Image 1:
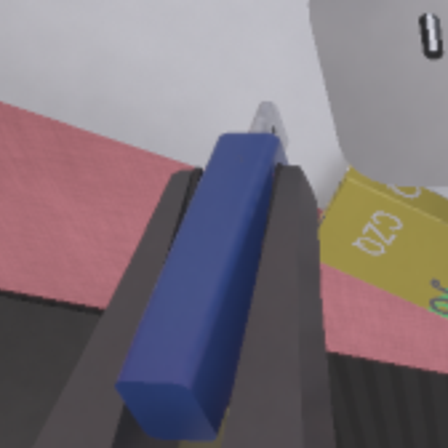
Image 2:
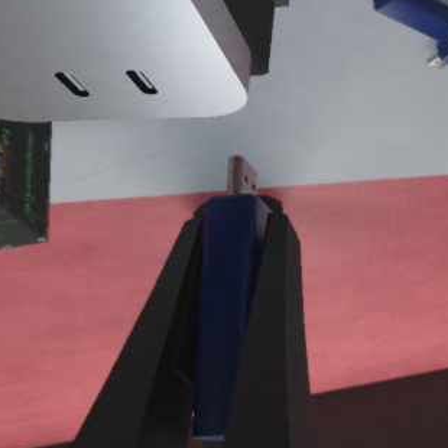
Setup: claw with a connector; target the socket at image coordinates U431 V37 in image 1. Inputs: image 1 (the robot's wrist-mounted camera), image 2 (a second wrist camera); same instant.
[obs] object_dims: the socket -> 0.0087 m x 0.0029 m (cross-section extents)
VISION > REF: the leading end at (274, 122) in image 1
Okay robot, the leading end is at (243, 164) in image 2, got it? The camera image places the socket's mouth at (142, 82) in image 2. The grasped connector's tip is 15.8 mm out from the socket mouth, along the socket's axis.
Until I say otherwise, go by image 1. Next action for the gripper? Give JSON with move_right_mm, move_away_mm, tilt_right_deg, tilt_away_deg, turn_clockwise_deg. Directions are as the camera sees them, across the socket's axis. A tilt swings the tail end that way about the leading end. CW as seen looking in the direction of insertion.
{"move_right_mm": 18.2, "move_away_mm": -6.1, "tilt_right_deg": 4, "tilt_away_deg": 0, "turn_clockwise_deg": 2}
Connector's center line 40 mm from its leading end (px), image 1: (169, 406)
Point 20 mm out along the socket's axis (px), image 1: (418, 142)
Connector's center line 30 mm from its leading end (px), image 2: (235, 358)
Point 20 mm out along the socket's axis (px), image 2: (122, 193)
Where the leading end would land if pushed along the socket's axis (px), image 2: (252, 77)
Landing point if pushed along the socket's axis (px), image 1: (296, 42)
